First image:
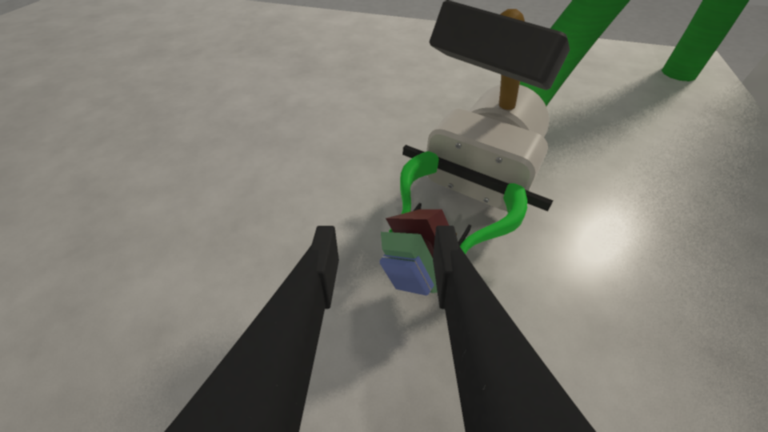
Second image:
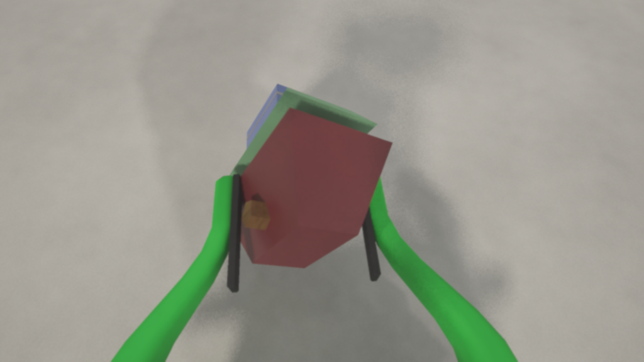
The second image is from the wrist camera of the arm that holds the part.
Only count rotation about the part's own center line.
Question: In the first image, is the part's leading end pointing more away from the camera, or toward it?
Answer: Toward
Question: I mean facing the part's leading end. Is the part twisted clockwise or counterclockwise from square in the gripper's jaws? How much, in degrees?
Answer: 30° counterclockwise
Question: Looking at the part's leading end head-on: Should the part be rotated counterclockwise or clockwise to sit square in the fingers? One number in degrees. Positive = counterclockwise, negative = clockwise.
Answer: -30
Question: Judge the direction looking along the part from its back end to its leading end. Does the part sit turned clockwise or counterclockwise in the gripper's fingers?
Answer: Clockwise
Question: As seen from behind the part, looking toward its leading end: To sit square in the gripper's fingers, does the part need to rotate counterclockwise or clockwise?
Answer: Counterclockwise
